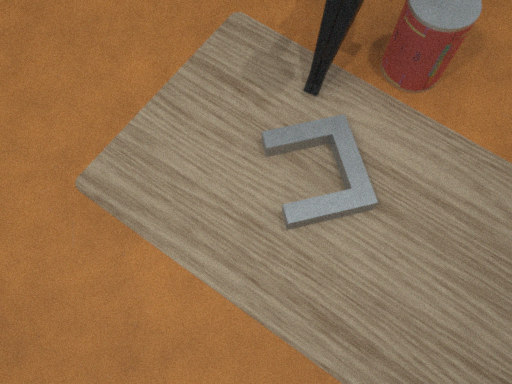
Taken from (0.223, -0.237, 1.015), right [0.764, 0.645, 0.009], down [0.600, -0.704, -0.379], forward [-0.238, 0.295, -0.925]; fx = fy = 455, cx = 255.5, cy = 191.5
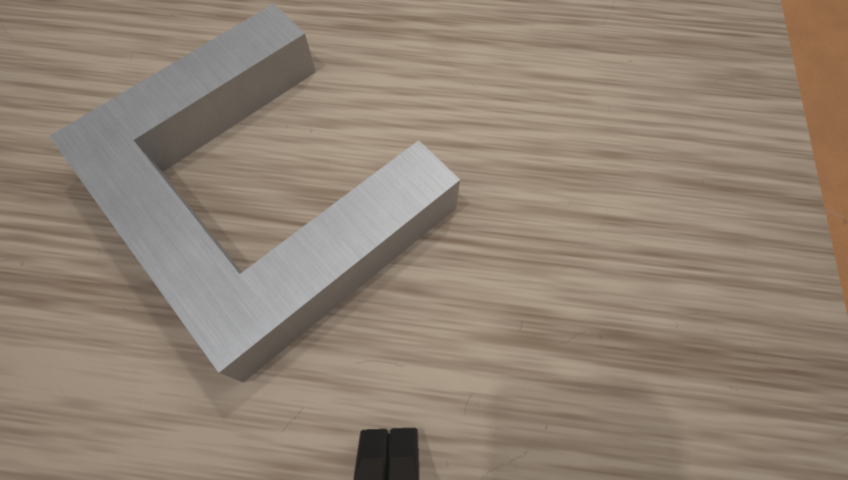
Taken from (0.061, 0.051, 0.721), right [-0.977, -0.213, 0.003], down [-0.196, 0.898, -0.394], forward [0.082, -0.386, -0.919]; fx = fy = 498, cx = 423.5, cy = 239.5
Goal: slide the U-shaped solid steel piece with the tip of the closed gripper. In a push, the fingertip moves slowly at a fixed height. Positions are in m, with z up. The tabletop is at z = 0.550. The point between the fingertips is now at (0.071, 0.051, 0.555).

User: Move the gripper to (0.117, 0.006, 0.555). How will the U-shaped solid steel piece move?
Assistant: It slides along with almost no turn.
